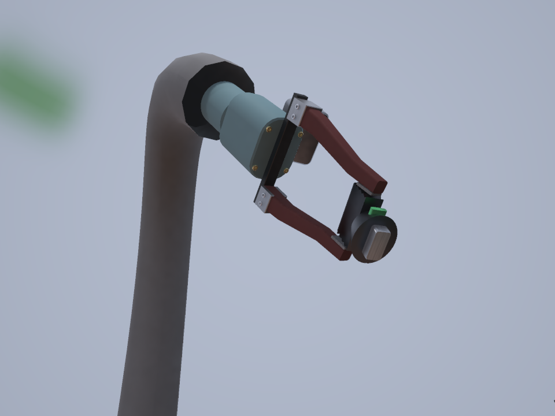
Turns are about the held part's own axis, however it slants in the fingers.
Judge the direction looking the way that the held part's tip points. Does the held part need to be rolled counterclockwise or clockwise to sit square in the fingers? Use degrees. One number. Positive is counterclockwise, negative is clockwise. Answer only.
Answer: 6
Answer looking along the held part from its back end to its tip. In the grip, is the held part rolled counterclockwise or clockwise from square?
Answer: Clockwise
